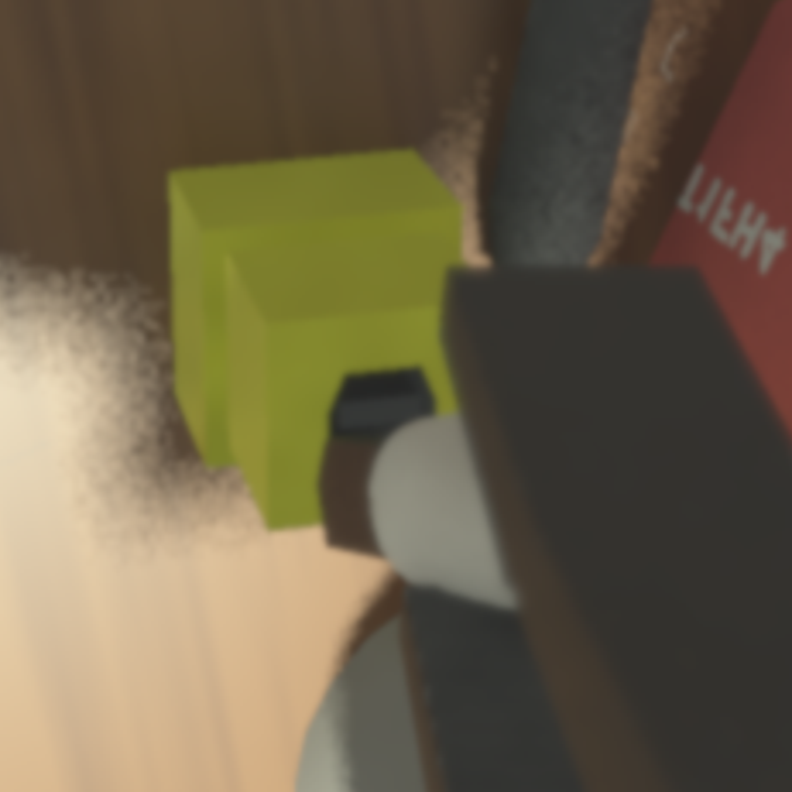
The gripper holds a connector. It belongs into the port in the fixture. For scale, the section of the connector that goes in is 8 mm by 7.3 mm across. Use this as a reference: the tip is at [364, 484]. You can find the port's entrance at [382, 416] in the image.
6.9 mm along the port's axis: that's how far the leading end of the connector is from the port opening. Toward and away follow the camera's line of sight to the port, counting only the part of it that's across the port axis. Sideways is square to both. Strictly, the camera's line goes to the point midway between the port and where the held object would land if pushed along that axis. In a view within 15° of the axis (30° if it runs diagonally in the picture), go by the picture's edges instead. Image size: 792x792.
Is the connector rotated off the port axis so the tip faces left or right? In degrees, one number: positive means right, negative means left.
-24
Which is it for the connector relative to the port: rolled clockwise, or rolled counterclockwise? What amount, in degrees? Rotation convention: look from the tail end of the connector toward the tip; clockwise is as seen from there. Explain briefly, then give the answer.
Across its tip, its midline runs from [356, 433] to [372, 536]
Matched to the port, that would run from [355, 433] to [373, 536]
So it's rolled about 1° clockwise
Answer: clockwise, 1°
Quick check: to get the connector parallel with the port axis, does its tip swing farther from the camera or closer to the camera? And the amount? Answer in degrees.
closer, 17°
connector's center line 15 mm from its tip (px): [477, 501]
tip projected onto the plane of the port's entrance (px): [336, 436]
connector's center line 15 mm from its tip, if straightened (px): [433, 609]
